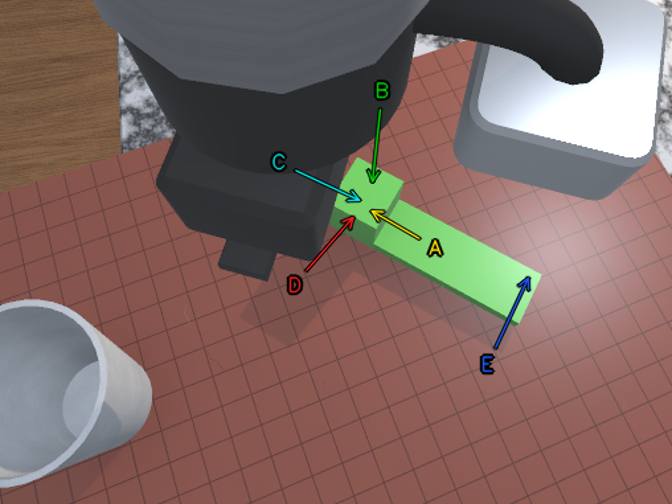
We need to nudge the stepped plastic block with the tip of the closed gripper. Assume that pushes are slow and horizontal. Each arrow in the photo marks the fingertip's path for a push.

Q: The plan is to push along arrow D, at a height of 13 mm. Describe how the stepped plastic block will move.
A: It slides, and turns clockwise by about 15° (seen from above).
